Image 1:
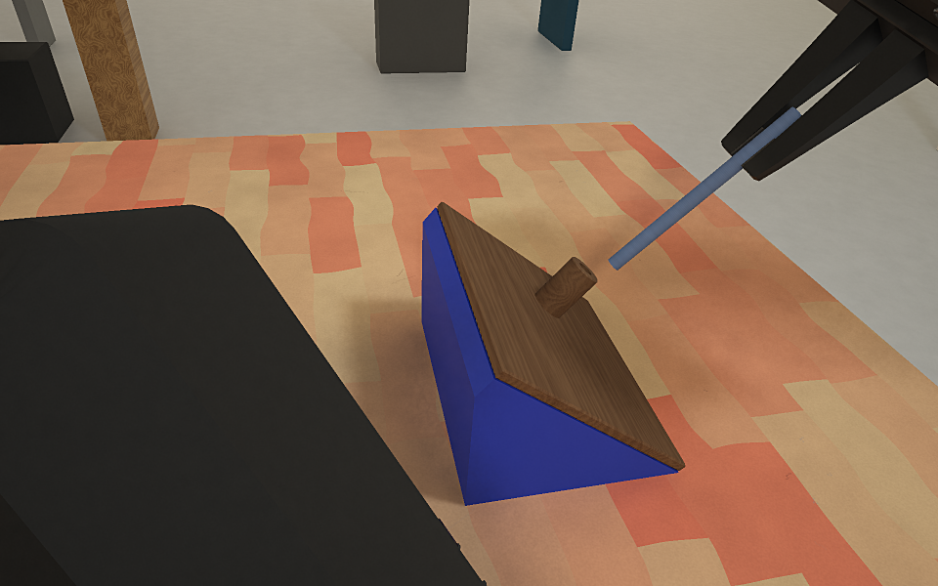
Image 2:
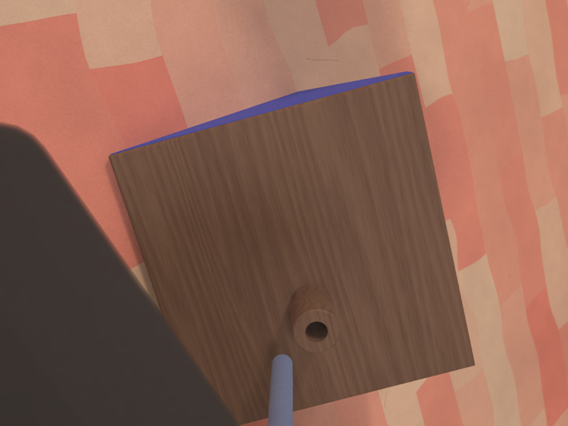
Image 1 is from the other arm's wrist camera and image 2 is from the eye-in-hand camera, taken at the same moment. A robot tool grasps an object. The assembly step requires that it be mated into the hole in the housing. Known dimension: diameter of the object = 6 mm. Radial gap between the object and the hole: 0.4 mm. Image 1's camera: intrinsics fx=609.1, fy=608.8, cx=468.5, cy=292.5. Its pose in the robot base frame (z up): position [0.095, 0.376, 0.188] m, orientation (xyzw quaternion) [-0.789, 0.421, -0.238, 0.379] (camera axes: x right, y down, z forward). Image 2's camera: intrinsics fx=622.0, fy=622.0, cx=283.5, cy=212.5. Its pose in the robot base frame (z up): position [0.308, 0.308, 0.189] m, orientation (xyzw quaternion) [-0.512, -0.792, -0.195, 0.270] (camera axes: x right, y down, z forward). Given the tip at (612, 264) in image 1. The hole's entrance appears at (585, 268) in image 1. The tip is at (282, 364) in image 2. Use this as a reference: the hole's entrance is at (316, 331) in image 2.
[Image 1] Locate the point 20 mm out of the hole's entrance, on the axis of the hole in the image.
(622, 233)

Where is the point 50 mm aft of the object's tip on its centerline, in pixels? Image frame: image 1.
(714, 181)

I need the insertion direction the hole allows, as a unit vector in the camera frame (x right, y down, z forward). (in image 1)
[-0.65, 0.68, 0.34]

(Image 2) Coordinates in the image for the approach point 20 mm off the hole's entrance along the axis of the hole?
(322, 364)

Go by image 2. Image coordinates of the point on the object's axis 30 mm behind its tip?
(280, 415)

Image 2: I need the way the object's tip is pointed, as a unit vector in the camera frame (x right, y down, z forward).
[0.01, -0.18, 0.98]

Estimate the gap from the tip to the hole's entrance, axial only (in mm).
7 mm

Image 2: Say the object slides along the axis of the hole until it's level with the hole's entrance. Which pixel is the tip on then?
(281, 352)

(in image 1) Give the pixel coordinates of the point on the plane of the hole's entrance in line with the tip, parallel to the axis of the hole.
(600, 276)

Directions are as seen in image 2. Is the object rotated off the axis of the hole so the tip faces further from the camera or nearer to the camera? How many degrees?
further, 4°

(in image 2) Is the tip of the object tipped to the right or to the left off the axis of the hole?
right

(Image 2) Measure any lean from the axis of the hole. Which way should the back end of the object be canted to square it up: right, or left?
It should be canted right.

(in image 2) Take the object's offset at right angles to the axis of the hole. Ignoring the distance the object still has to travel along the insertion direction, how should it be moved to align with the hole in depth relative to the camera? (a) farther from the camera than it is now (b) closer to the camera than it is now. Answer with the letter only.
b

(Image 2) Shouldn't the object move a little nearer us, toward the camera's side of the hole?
Yes

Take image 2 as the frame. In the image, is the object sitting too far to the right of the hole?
No

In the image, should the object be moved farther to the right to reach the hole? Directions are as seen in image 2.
Yes

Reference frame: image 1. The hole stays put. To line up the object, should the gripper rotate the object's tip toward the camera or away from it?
Rotate the tip 2° toward the camera.

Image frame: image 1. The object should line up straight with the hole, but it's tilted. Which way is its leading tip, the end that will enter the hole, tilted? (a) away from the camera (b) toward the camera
a
